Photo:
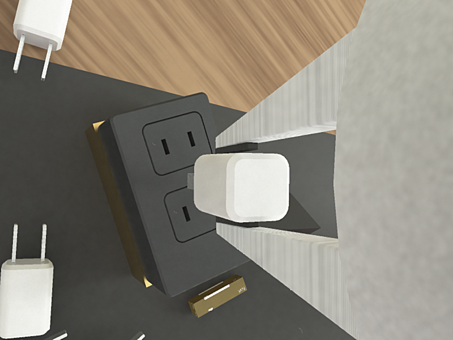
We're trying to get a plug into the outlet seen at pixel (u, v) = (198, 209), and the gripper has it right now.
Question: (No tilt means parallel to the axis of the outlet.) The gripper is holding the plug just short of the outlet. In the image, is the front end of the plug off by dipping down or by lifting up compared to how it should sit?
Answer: up

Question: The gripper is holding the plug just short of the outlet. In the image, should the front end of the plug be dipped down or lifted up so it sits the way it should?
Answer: down

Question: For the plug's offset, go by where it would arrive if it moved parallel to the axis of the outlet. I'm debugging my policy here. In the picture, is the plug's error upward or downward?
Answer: Upward

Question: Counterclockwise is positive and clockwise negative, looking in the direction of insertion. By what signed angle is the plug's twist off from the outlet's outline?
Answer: -18°

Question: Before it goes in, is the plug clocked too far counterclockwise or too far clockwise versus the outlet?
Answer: clockwise

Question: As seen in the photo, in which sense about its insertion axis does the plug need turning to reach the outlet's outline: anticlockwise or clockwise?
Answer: anticlockwise

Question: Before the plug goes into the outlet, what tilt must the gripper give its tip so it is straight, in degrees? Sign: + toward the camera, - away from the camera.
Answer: +2°

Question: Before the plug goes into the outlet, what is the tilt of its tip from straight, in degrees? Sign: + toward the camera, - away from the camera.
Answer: -2°

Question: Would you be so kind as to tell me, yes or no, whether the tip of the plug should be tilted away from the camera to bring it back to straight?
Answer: No

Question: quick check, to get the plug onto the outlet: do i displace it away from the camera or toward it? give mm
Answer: away from the camera, 3.2 mm

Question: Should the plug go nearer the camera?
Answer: No
